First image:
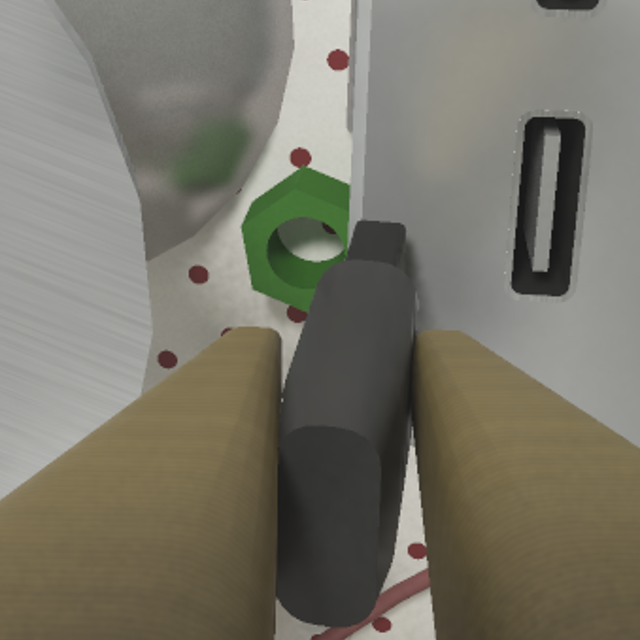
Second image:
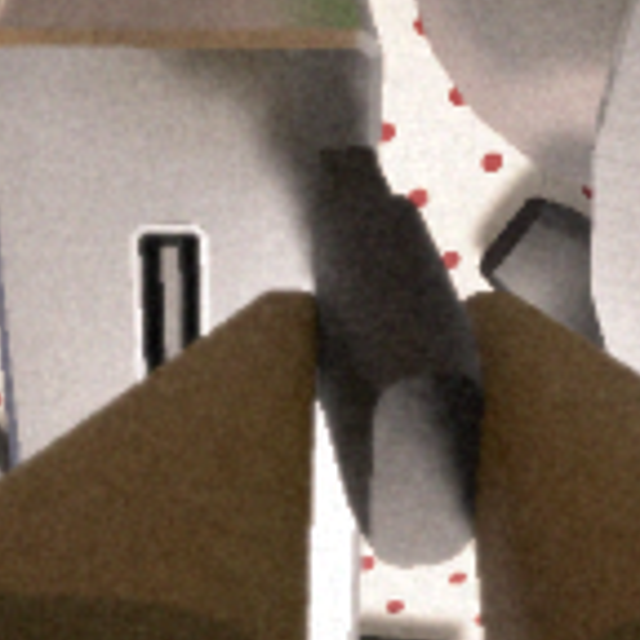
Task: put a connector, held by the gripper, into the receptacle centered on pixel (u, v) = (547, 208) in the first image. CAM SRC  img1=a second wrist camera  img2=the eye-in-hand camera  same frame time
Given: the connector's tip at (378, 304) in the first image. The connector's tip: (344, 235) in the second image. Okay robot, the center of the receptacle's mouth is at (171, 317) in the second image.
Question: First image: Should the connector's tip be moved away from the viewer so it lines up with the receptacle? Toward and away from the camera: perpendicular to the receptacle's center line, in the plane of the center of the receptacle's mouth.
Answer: No
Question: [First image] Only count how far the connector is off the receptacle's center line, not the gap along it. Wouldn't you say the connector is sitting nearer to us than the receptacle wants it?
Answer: No
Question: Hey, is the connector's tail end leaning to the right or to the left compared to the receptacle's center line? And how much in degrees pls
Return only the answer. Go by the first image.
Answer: 5° left
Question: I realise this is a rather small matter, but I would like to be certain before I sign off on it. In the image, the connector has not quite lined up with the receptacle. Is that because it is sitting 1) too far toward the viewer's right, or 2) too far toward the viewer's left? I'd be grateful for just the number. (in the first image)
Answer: 2
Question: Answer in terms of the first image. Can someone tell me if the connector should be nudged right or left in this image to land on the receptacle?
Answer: It should be nudged right.
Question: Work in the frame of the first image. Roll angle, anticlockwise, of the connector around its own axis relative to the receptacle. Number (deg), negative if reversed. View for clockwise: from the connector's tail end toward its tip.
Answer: 1
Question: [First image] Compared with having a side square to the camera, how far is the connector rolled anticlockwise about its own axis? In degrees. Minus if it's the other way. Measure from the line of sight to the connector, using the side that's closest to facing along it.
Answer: 10
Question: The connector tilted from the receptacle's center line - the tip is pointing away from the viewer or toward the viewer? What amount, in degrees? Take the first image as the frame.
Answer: 1° away
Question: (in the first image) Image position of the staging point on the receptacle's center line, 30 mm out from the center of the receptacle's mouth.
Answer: (598, 399)
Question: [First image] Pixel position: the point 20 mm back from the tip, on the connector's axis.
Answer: (349, 431)
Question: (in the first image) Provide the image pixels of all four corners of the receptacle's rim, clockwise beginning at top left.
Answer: (525, 115), (586, 118), (568, 296), (510, 293)
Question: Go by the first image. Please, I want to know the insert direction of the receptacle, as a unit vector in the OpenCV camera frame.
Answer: [0.08, -0.32, 0.94]
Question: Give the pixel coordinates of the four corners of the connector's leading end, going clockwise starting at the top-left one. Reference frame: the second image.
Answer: (318, 146), (374, 143), (369, 318), (316, 321)
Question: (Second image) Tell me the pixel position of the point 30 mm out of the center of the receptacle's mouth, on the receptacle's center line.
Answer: (154, 550)
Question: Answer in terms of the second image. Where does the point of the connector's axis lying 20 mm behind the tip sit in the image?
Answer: (391, 373)
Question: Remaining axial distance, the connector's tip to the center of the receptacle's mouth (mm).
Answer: 2.2 mm
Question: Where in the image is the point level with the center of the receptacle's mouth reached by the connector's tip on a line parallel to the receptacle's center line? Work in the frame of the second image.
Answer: (343, 223)
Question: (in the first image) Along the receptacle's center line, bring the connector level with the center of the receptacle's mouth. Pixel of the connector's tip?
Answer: (378, 292)
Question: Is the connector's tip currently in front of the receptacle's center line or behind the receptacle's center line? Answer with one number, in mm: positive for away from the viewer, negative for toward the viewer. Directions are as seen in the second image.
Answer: -8.6
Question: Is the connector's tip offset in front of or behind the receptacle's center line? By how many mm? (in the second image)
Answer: 8.6 mm in front
